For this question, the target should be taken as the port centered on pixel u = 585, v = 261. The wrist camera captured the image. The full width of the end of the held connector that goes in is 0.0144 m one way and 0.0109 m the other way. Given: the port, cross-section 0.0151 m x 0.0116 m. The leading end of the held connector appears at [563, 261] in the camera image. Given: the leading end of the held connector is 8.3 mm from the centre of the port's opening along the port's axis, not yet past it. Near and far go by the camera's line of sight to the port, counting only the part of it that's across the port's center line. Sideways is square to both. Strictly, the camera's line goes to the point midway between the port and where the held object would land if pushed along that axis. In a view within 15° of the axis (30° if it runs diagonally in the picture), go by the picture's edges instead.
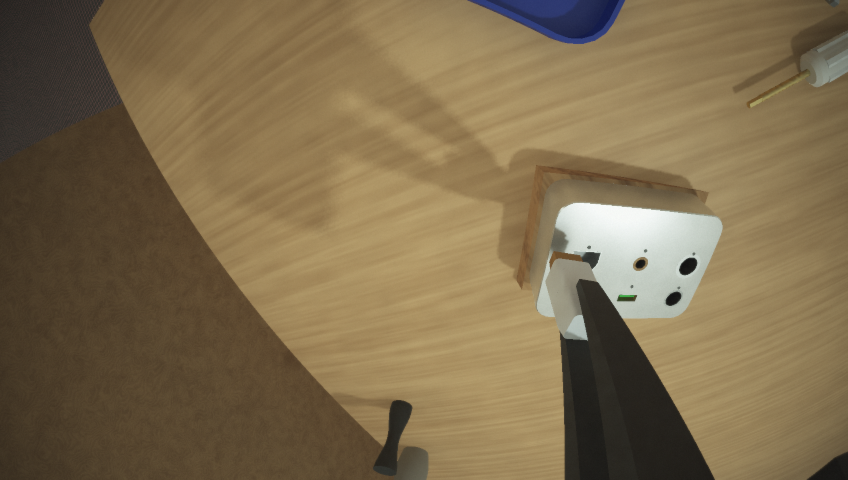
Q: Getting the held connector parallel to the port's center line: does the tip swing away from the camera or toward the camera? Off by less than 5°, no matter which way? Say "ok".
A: ok
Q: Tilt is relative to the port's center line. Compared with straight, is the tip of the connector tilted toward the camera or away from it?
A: The tip is tilted 4° toward the camera.
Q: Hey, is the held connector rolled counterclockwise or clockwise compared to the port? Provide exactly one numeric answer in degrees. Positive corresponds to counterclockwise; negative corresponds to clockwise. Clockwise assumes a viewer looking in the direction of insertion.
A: -8
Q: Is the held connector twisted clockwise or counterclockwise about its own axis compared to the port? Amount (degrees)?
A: clockwise, 8°
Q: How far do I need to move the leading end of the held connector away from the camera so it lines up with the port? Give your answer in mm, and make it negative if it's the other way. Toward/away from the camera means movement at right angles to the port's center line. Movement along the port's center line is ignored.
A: 11.9
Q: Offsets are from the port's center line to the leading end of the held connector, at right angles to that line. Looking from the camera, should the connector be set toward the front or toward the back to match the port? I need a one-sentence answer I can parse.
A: It should be set toward the back.
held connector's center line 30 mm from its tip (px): [578, 305]
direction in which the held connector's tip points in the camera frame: [0.04, -0.58, 0.81]
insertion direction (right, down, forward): [0.08, -0.53, 0.84]
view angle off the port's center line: 39°
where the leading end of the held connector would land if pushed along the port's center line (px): [559, 252]
